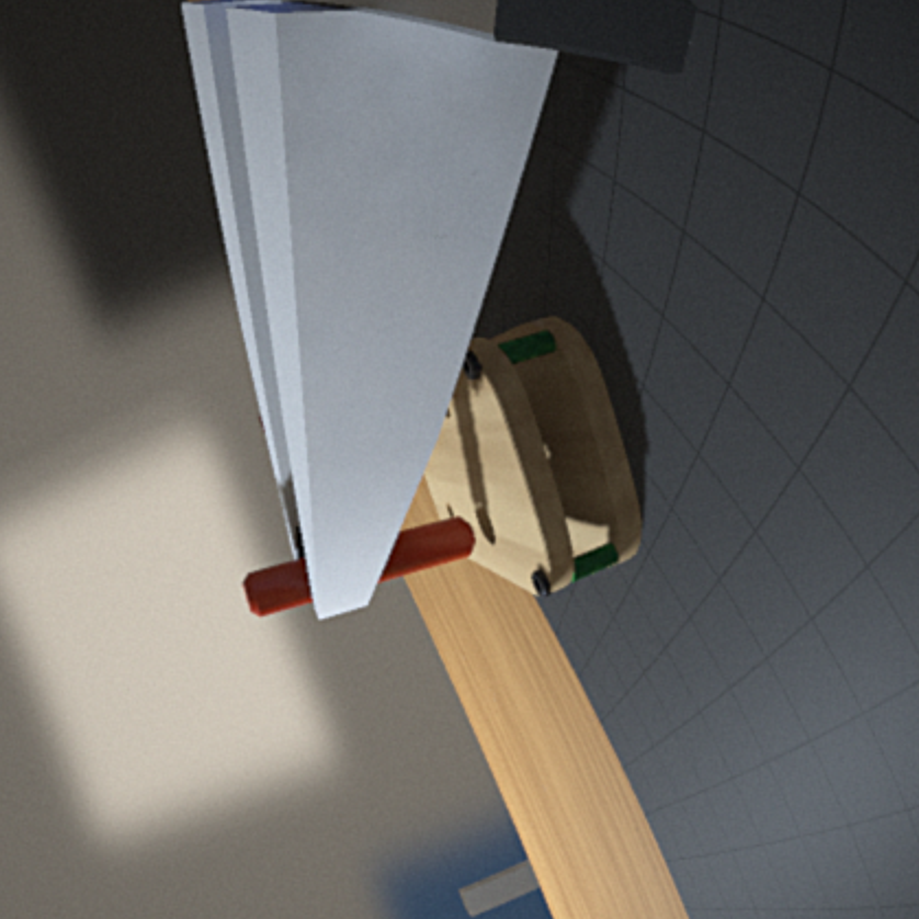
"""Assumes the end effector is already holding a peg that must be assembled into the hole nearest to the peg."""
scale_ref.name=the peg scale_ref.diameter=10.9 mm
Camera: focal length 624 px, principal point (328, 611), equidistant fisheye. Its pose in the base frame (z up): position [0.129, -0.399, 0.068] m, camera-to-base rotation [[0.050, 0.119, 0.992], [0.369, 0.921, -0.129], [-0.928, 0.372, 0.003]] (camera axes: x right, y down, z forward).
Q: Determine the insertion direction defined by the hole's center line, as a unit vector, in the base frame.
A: [0.00, 0.00, -1.00]

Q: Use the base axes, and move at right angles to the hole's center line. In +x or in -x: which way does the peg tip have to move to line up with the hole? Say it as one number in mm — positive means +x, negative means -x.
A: -2.7

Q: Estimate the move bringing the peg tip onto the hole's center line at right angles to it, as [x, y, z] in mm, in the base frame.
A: [-2.7, -0.8, 0.0]

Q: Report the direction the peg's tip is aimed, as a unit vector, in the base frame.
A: [0.18, 0.07, -0.98]

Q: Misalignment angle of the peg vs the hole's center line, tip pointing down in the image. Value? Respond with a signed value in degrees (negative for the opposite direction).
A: 6

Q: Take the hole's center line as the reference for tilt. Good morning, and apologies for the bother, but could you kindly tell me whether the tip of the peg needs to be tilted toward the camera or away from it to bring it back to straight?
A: Toward

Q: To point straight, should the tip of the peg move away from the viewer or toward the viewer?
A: toward
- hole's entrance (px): (484, 523)
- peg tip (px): (468, 534)
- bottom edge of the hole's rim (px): (493, 544)
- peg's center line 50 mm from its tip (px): (279, 587)
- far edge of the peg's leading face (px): (463, 536)
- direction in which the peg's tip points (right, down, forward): [0.95, -0.28, 0.17]
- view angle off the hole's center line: 74 deg
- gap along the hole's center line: 4.3 mm
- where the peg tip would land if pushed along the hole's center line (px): (484, 528)
